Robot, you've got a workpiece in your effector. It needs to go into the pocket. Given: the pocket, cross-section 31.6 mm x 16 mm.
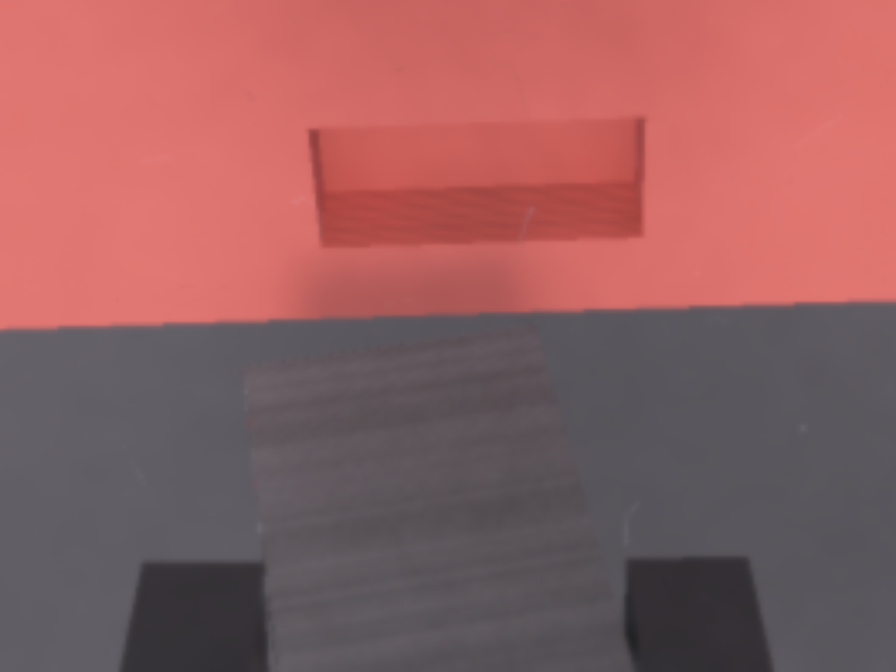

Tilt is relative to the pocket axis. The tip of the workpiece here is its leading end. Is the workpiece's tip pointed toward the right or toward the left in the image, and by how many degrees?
Toward the left, 10°

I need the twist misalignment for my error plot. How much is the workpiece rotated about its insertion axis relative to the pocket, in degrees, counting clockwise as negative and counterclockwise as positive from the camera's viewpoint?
-2°

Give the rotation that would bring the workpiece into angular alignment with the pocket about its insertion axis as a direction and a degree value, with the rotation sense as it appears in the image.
anticlockwise 2 deg

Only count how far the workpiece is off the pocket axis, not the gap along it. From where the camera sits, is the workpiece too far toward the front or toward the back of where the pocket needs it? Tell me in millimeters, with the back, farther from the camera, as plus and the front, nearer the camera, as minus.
-4 mm

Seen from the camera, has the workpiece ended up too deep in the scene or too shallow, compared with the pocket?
Too shallow

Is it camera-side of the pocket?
Yes.

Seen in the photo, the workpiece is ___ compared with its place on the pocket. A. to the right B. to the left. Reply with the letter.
B

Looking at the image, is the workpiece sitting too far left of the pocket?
Yes

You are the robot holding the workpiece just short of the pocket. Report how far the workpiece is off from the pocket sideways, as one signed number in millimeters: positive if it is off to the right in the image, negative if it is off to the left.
-8 mm
